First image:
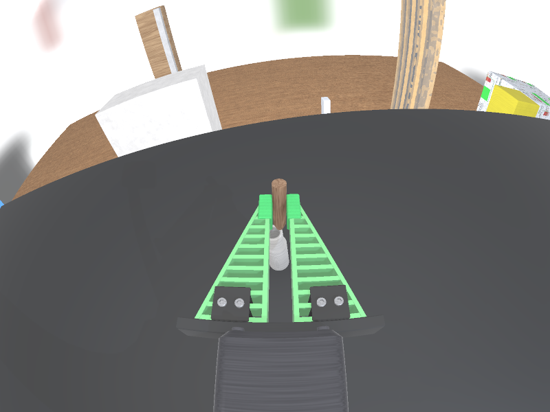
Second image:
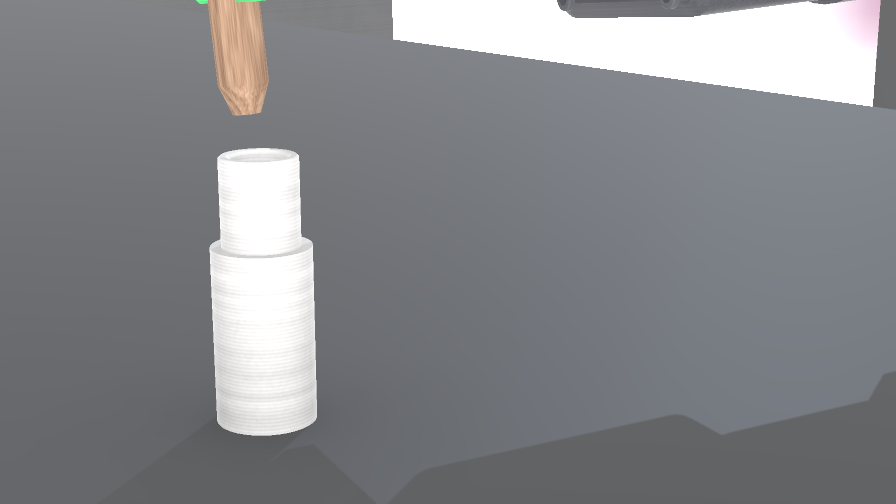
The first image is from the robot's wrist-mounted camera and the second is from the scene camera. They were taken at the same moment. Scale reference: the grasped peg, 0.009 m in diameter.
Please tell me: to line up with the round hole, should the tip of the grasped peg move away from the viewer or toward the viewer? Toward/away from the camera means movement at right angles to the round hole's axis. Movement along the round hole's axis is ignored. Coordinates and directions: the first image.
Away
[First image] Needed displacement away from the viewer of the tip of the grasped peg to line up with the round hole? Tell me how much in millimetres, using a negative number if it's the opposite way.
1.4
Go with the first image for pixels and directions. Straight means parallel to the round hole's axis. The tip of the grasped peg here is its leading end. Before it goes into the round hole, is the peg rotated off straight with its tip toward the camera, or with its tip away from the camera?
It's rotated with its tip toward the camera.
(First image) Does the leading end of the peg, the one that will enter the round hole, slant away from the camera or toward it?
toward
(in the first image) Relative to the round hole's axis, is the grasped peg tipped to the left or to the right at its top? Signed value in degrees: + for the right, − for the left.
5
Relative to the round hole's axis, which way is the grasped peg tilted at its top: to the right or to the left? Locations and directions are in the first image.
Right
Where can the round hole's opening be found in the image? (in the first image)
(273, 232)
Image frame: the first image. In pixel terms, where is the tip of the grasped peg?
(279, 227)
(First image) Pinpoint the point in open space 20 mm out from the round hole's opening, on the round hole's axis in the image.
(269, 215)
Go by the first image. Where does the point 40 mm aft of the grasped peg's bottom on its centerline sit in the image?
(279, 185)
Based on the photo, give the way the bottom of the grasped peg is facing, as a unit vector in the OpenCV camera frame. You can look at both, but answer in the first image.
[0.02, 0.69, 0.72]
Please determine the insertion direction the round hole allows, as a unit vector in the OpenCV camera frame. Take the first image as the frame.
[0.11, 0.65, 0.75]
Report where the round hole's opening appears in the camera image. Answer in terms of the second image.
(258, 155)
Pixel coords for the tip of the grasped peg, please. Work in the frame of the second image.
(247, 113)
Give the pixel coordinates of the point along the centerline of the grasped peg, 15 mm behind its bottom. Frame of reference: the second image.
(236, 28)
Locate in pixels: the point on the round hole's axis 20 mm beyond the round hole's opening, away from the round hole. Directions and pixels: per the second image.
(254, 40)
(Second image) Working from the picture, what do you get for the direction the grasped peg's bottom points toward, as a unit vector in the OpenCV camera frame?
[0.09, 0.97, 0.21]
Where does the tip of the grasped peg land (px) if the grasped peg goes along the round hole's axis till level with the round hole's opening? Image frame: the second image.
(248, 149)
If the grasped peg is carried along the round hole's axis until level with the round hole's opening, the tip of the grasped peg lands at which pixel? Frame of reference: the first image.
(280, 232)
